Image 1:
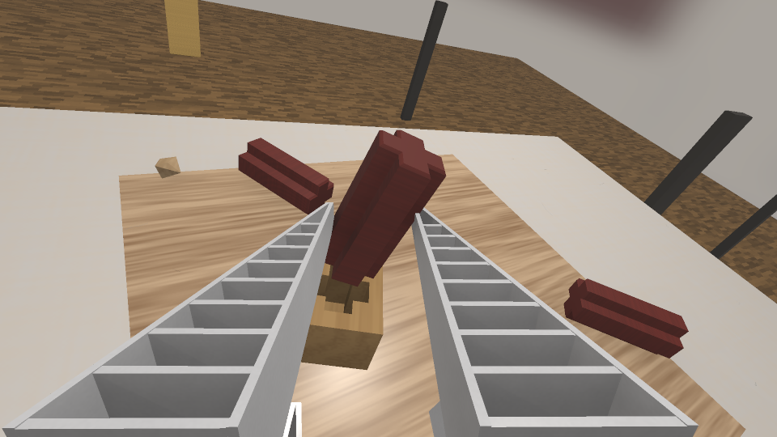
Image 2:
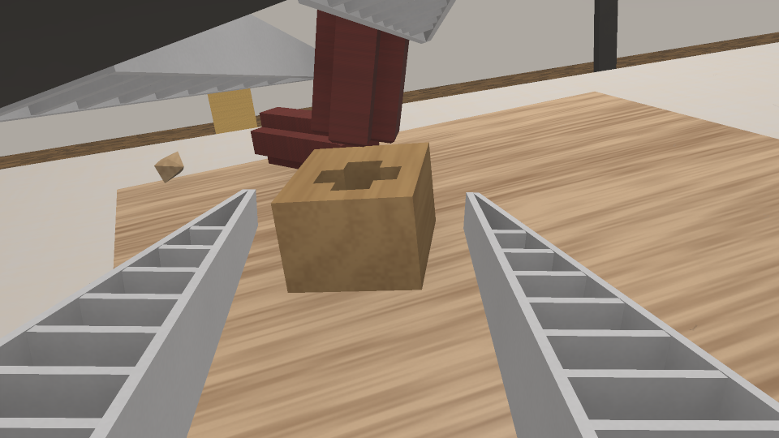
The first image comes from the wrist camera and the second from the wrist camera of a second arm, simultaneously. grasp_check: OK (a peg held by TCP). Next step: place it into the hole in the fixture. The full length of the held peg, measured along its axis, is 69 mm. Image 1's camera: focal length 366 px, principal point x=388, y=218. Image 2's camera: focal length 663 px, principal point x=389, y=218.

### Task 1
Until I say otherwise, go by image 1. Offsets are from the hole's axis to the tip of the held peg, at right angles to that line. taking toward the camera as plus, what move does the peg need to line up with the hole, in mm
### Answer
+5.9 mm
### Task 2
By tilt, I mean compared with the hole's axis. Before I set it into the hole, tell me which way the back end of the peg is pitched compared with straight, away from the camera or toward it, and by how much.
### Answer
Away from the camera by 2°
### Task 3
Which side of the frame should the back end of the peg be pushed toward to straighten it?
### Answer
Left
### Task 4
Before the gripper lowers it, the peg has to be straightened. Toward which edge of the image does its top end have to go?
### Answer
Left
